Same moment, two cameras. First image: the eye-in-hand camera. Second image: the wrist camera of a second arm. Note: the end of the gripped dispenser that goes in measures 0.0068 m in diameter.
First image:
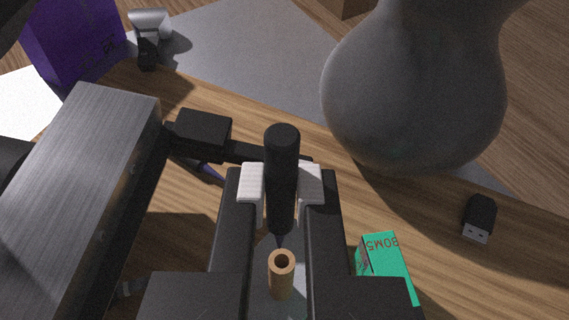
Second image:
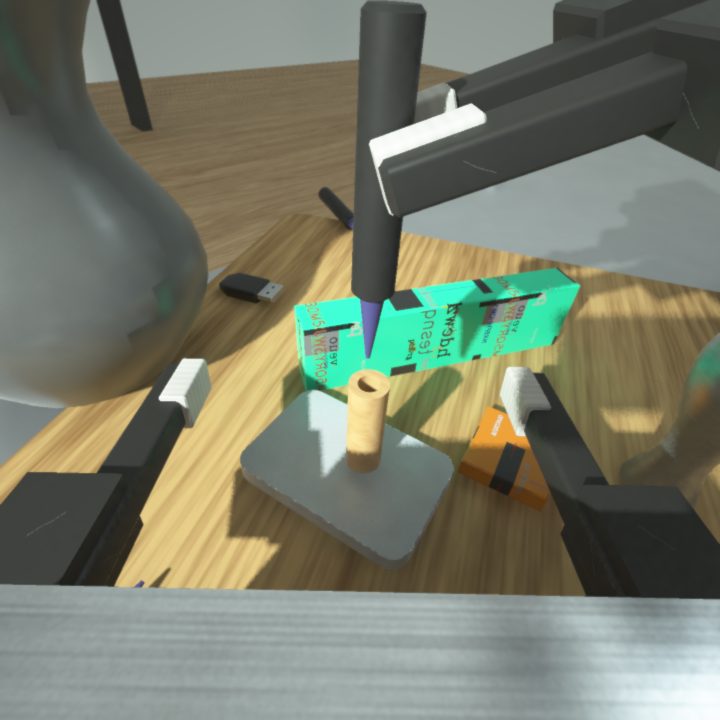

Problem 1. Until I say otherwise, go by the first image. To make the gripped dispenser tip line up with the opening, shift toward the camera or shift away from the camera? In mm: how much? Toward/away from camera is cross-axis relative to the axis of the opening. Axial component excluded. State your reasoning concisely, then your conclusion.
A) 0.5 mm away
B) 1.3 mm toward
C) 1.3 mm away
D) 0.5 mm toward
The first image: bottom at x=279, y=247, opening at x=281, y=261
The second image: bottom at x=367, y=357, opening at x=369, y=383
Let g be the gap along the axis, d the offset away from the first image's camera, and s the offset to the right in the first image
s ≈ -1.3 mm
In the first image it looks 5.8 mm out along the axis: 0.38 g + 0.92 d + 0.01 s = 5.8
In the second image it looks 7.5 mm out along the axis: 0.7 g - 0.13 d + 0.7 s = 7.5
Solving: g = 12.2 mm, d = 1.3 mm
Final answer: B

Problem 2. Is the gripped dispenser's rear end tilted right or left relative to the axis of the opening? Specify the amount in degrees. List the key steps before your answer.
Bottom at x=279, y=247
50 mm back along its center line: x=280, y=186
If it were straight, that would be at x=280, y=186
The difference has a component of 0.0 px left
At about 2.89 px/mm, that's 0.0 / 2.89 = 0.0 mm
Its rear end leans asin(0.0 / 50) = 0° that way
Final answer: 0°

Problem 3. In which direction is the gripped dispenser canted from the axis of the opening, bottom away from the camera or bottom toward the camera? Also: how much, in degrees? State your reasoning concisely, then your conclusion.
If it were straight, the gripped dispenser would be seen about 24° from end-on
It's seen about 24° from end-on
Its rear end leans 24 - 24 = 0°
Final answer: 0°

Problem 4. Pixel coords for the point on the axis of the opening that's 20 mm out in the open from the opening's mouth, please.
x=282, y=242

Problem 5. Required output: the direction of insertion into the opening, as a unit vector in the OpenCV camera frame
[-0.02, 0.59, 0.81]

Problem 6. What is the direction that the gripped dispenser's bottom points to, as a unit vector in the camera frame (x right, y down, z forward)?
[-0.02, 0.59, 0.81]

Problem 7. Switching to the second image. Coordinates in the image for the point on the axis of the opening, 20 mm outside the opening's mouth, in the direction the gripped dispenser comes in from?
x=373, y=332

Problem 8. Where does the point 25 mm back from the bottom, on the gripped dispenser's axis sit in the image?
x=373, y=281

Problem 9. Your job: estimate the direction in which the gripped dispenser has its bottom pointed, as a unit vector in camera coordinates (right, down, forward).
[-0.04, 0.74, 0.67]

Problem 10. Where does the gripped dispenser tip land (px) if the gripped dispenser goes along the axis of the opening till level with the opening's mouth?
x=365, y=387

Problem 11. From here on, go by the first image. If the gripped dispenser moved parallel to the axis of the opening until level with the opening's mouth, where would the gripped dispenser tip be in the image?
x=279, y=258
